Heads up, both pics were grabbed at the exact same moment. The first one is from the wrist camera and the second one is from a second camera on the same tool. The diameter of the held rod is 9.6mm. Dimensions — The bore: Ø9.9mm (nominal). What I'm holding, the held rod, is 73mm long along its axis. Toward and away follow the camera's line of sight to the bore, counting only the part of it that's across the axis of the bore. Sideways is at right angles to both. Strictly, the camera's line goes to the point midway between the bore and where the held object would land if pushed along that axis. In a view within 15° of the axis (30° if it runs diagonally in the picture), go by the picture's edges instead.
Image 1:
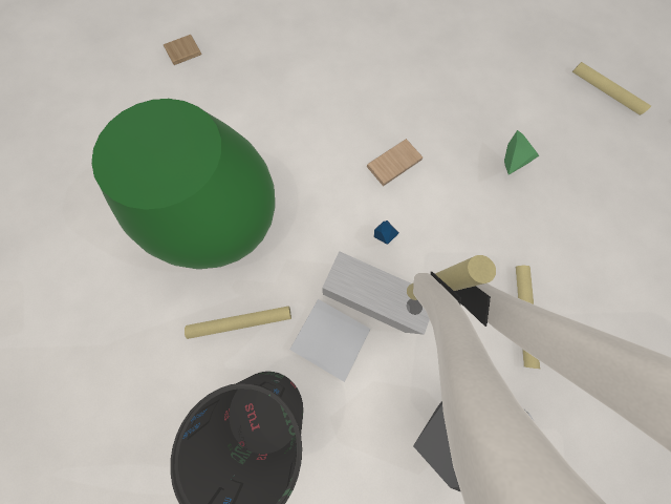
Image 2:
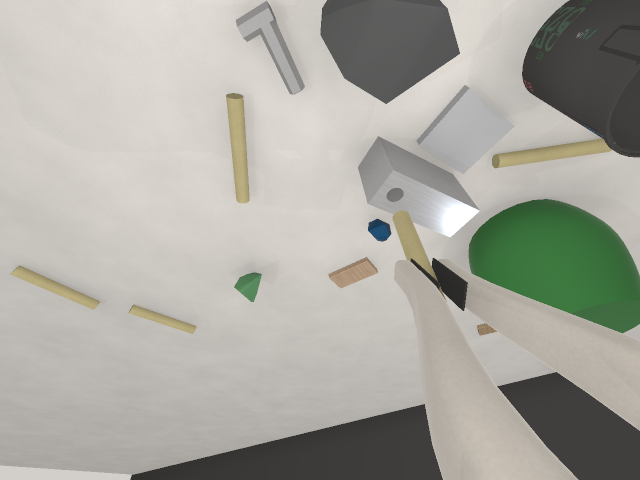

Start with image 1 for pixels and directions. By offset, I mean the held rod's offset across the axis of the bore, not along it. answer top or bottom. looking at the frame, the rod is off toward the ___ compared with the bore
top
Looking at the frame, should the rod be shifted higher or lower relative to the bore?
Lower
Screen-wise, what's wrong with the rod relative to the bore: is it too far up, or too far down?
It's too far up on the screen.
